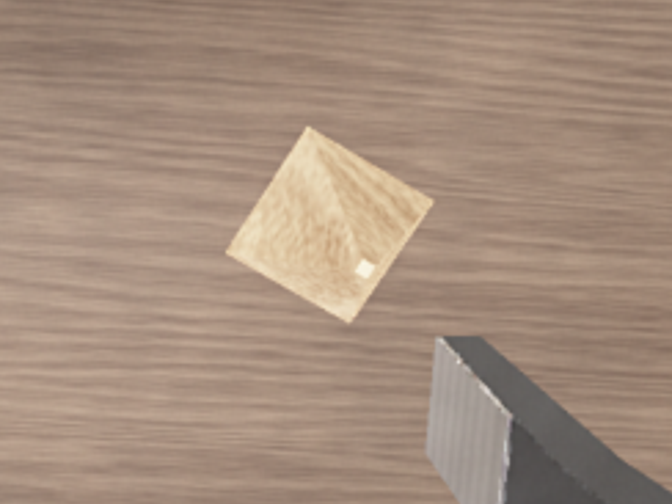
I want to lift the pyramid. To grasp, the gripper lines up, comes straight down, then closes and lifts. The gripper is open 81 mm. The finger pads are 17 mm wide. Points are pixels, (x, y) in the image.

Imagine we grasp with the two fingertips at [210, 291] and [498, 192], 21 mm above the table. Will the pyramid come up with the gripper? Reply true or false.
false
